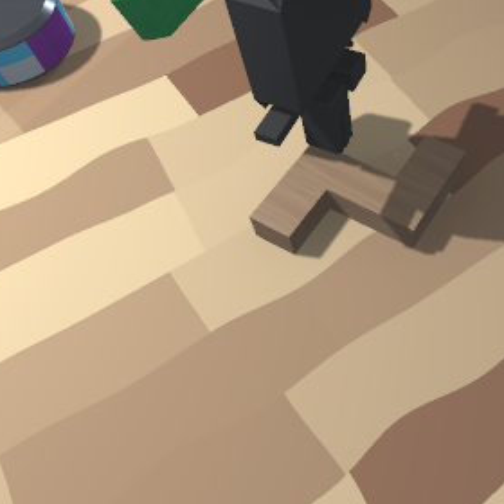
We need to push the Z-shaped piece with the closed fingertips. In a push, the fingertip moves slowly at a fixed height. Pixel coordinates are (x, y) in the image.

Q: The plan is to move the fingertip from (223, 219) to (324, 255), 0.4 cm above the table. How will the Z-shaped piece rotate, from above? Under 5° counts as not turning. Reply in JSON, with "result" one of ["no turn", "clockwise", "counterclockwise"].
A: {"result": "counterclockwise"}
